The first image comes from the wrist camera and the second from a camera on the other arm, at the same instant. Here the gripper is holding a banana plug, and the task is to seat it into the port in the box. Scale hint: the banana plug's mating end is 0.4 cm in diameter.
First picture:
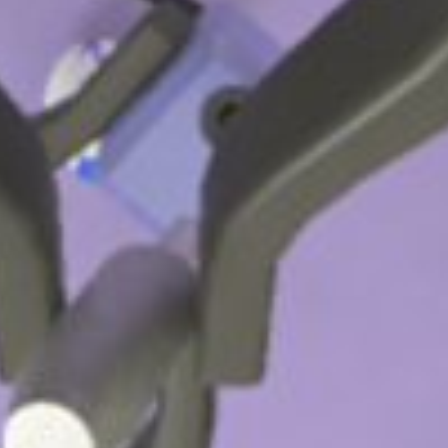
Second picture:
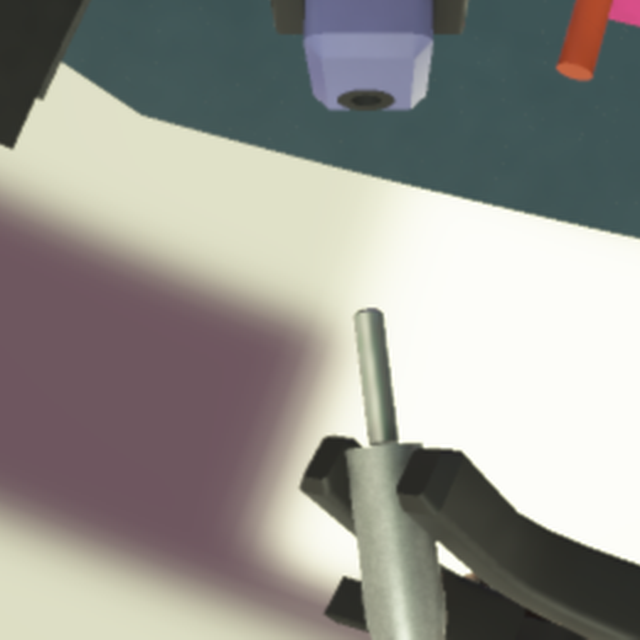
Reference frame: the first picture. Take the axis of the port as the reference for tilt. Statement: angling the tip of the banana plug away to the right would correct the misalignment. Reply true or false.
false

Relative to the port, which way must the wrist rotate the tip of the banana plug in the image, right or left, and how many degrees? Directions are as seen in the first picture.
Left, 9 degrees

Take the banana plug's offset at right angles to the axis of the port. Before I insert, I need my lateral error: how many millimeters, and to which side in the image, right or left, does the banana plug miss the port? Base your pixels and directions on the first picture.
3 mm, left

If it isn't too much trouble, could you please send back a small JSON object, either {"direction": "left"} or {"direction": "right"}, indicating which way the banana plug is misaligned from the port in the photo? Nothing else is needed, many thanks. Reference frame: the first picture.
{"direction": "left"}

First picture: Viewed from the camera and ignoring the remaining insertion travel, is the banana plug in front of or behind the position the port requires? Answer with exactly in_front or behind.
behind

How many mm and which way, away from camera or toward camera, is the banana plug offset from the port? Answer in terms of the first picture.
4 mm away from the camera.
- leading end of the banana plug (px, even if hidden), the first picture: (191, 232)
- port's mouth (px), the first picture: (236, 120)
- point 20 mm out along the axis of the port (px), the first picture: (230, 169)
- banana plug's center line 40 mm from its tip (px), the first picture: (78, 401)
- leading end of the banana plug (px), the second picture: (368, 310)
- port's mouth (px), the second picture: (365, 100)
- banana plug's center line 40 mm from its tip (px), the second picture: (406, 616)
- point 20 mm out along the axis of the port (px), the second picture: (365, 235)
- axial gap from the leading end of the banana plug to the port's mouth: 31 mm
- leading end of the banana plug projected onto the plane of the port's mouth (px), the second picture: (369, 88)
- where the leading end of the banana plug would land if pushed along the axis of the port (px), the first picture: (206, 146)
